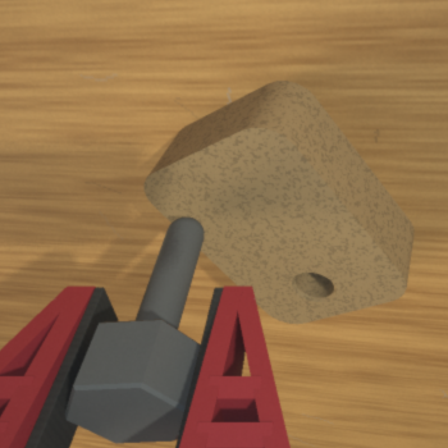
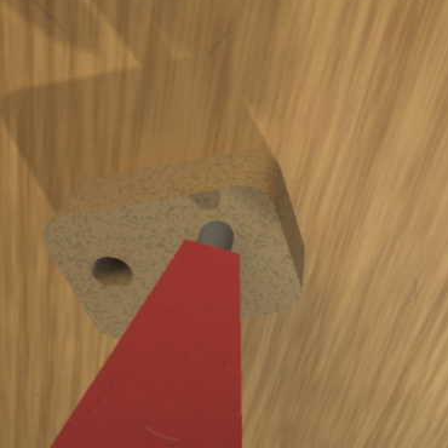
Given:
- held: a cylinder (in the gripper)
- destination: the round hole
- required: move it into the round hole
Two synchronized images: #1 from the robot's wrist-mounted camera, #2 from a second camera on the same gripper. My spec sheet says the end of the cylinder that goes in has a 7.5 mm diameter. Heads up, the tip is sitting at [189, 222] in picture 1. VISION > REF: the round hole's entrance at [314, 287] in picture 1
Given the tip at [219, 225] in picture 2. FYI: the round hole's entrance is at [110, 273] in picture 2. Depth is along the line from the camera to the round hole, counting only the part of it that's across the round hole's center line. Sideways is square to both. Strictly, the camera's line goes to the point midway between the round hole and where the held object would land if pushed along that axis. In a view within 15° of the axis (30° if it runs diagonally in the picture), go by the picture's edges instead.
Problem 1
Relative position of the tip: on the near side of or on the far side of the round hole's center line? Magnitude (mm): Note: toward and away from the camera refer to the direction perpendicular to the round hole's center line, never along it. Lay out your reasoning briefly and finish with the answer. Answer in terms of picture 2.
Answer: Picture 2: tip at [219, 225], round hole at [110, 273]
Picture 1: tip at [189, 222], round hole at [314, 287]
Let g be the gap along the axis, d the offset away from picture 2's camera, and s the offset to the right in picture 2
s ≈ 18.1 mm
In picture 2 it looks -17.3 mm out along the axis: 0.72 g + 0.7 d - 0.06 s = -17.3
In picture 1 it looks -28.8 mm across the axis (right is positive): 0.99 d - 0.16 s = -28.8
Solving: g = 2.9 mm, d = -26.2 mm
Final answer: near side, 26.2 mm
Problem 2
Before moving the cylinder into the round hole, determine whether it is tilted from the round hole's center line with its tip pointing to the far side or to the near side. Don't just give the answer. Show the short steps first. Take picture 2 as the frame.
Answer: If it were straight, the cylinder would be seen about 38° from end-on
It's seen about 49° from end-on
Its rear end leans 49 - 38 = 11° to the far side, so its tip points to the near side
Final answer: near side
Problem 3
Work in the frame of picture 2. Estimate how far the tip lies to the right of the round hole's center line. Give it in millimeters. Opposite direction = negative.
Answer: 18.1
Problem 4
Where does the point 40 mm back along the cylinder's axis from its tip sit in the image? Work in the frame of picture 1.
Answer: [129, 409]
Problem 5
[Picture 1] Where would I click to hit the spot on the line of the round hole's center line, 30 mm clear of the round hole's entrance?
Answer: [276, 415]
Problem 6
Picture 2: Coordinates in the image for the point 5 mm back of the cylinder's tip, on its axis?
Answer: [214, 242]
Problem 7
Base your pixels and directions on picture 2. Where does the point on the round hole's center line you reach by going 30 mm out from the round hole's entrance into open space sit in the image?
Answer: [53, 382]
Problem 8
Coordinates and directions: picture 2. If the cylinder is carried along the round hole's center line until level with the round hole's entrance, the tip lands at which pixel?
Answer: [222, 218]
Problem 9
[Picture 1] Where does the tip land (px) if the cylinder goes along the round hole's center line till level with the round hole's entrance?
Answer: [195, 212]
